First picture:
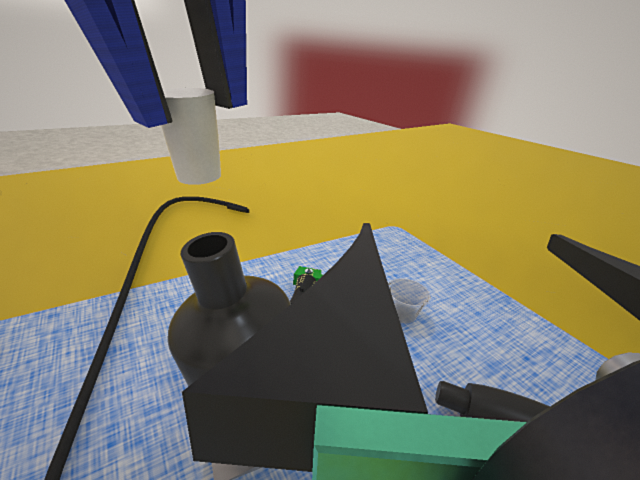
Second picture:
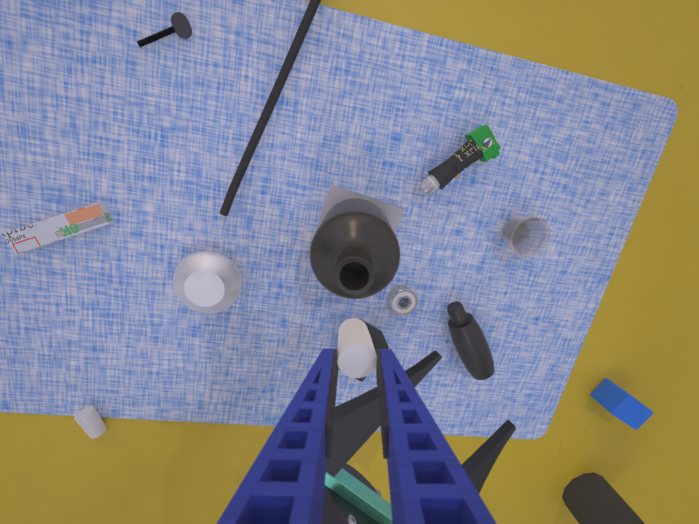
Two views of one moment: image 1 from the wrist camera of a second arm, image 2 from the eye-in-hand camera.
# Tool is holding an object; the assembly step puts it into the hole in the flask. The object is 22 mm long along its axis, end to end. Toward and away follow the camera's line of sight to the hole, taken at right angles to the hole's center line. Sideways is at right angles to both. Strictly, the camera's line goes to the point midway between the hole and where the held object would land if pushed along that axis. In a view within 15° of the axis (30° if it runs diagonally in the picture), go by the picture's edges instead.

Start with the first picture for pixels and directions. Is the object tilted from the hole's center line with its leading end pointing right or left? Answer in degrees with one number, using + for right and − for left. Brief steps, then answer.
Leading end at [199, 176]
20 mm back along its center line: [185, 102]
If it were straight, that would be at [177, 103]
The difference has a component of 8.0 px right
At about 4.08 px/mm, that's 8.0 / 4.08 = 2.0 mm
Its tail end leans asin(2.0 / 20) = 6° that way, so its leading end points left
Answer: -6
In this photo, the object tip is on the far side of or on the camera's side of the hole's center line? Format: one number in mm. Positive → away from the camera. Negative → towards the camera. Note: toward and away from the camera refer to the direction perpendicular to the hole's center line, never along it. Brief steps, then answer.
The first picture: leading end at [199, 176], hole at [207, 245]
The second picture: leading end at [353, 331], hole at [354, 276]
Let g be the gap along the axis, d the offset away from the first picture's camera, and s the offset to the right in the first picture
s ≈ 4.1 mm
In the first picture it looks 20.1 mm out along the axis: 0.85 g + 0.52 d - 0.01 s = 20.1
In the second picture it looks 23.1 mm out along the axis: 0.3 g - 0.91 d + 0.27 s = 23.1
Solving: g = 32.0 mm, d = -13.6 mm
Answer: -13.6
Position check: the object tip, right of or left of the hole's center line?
Right
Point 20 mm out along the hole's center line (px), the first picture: [191, 197]
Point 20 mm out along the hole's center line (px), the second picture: [353, 290]
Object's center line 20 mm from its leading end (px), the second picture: [357, 357]
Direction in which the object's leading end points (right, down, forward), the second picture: [-0.06, -0.32, 0.94]
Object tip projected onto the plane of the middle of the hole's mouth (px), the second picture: [353, 303]
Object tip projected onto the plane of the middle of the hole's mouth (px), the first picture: [225, 261]
